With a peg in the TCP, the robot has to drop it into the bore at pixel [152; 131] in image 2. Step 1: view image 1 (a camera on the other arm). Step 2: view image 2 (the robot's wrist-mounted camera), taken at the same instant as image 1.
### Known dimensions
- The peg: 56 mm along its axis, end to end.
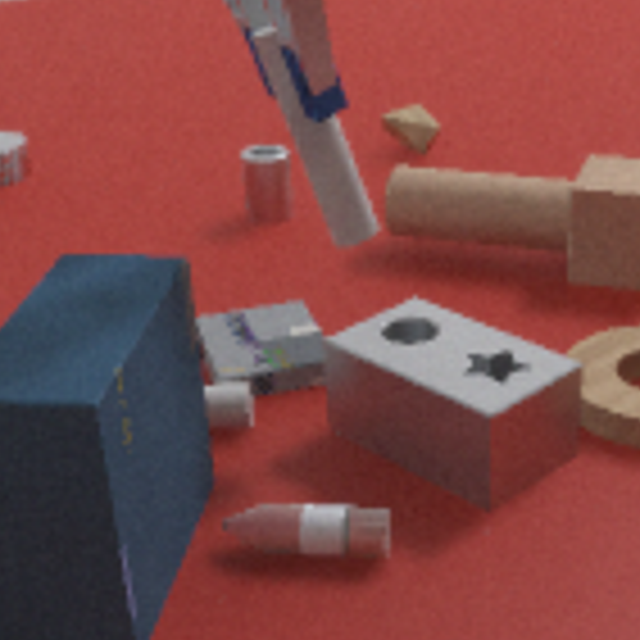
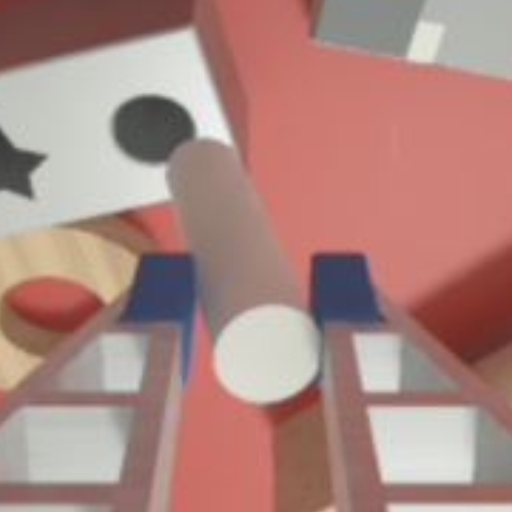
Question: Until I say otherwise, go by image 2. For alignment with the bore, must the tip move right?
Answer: no
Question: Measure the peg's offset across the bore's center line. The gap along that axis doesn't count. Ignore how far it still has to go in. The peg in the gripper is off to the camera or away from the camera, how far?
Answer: To the camera, 10.3 mm.
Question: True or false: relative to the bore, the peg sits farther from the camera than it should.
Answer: False
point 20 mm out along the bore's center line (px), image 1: (408, 260)
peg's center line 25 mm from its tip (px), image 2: (227, 238)
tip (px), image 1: (356, 235)
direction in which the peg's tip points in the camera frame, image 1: [0.33, 0.83, 0.45]
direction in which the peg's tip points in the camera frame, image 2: [-0.17, -0.36, 0.92]
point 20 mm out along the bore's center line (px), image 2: (143, 198)
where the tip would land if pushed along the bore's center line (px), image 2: (209, 89)
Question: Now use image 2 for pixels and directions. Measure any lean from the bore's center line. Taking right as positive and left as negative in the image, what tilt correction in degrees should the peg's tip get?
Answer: 8°
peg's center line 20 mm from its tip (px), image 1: (329, 165)
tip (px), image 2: (203, 173)
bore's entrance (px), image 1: (409, 330)
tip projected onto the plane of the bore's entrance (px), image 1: (360, 323)
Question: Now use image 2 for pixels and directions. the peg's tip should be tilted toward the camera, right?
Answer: yes
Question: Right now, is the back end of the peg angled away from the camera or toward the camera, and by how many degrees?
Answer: Toward the camera, 16 degrees
